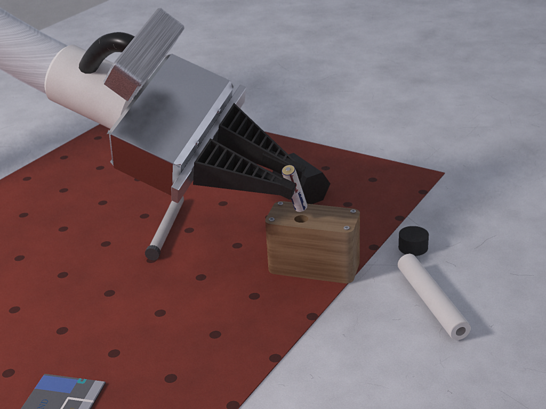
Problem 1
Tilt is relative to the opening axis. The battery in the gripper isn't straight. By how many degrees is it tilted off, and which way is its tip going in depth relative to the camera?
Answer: 19°, tip away from the camera
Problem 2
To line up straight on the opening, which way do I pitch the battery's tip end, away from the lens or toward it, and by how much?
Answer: Toward the lens, 19°
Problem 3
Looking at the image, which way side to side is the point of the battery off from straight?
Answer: Right
